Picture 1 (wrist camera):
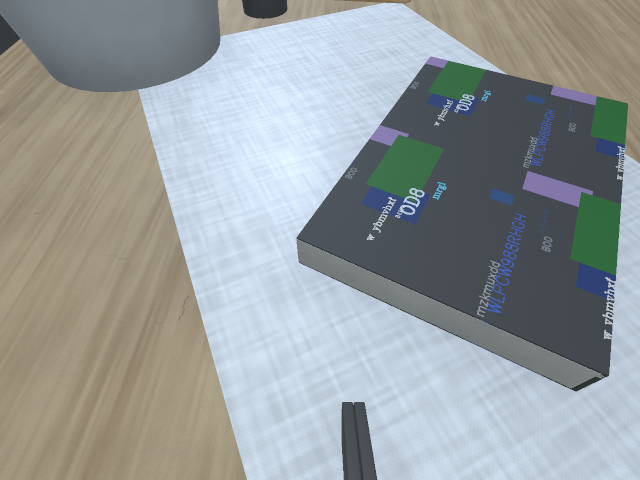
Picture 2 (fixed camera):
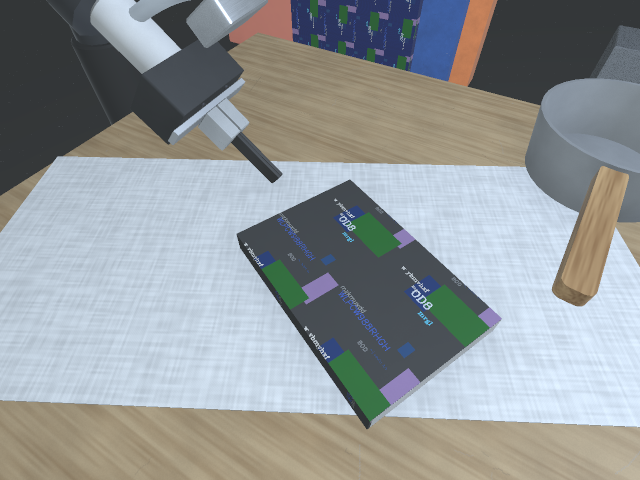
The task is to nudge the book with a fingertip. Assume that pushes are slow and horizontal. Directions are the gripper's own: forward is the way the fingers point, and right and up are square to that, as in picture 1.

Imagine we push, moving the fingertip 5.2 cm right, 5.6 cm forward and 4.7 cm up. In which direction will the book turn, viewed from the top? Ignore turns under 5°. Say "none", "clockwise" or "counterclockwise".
none
